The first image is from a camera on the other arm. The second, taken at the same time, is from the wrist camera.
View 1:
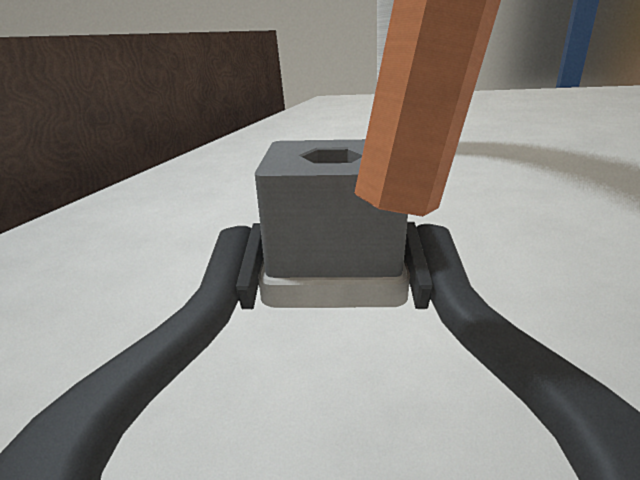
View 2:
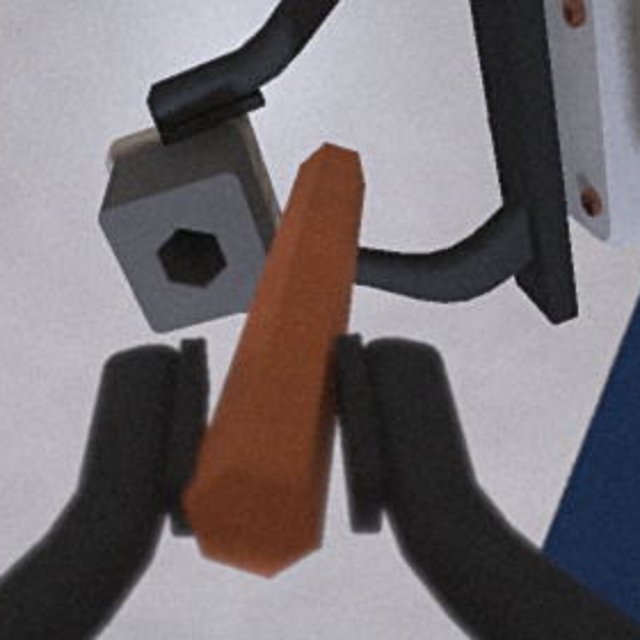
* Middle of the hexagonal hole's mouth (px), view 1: (332, 154)
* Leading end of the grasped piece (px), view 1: (396, 202)
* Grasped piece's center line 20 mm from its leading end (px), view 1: (440, 24)
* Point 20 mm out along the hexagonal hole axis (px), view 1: (331, 36)
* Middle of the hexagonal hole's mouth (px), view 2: (191, 259)
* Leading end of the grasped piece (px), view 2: (332, 174)
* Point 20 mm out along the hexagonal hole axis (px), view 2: (184, 327)
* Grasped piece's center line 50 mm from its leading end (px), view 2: (300, 315)
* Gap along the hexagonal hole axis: 1.1 mm
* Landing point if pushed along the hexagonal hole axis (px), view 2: (332, 171)
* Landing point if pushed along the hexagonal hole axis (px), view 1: (395, 210)
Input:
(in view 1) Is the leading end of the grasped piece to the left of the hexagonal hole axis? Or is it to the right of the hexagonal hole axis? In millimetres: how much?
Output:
Right, 9.9 mm
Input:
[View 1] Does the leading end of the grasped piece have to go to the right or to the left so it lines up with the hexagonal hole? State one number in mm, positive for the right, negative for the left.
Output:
-9.9
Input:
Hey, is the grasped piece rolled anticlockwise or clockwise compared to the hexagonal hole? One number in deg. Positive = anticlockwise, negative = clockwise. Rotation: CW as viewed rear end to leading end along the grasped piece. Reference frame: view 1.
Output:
-3
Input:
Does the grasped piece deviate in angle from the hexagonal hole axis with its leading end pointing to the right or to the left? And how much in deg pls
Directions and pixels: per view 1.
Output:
Left, 10°
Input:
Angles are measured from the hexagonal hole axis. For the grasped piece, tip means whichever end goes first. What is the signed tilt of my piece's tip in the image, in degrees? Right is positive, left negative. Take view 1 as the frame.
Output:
-10°
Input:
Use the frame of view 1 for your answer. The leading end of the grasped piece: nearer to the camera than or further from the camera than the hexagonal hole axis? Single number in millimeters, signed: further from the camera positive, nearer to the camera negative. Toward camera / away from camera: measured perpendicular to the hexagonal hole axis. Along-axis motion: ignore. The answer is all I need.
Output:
-26.4
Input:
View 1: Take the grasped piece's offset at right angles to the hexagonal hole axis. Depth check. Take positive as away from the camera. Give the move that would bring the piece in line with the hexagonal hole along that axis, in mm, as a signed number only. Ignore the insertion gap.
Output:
+26.4
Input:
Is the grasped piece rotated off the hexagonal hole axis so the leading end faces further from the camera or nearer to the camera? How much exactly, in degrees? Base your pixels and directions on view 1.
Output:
Nearer, 6°
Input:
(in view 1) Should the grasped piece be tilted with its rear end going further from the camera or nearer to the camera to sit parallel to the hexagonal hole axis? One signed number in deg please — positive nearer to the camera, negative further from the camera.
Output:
6
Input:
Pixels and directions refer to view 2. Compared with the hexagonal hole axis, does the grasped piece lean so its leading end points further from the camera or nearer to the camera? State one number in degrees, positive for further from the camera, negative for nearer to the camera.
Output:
8
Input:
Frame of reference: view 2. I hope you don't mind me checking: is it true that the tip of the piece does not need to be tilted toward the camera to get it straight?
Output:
No
